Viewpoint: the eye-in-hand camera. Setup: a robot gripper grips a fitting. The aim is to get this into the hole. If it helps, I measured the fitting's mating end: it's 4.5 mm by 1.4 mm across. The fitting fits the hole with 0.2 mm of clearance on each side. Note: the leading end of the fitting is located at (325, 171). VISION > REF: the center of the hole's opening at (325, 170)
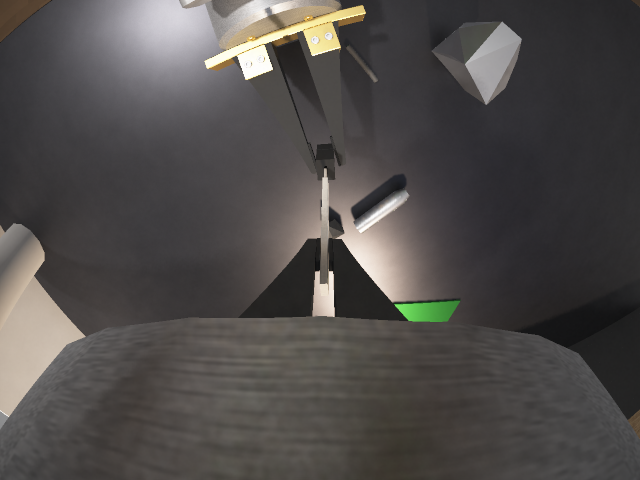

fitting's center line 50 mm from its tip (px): (325, 224)
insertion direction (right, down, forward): [0.02, -0.64, 0.77]
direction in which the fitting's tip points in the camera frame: [0.02, -0.64, 0.77]
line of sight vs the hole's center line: 26 degrees
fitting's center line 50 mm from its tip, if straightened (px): (324, 224)
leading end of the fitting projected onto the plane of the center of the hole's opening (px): (325, 170)
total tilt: 0 degrees
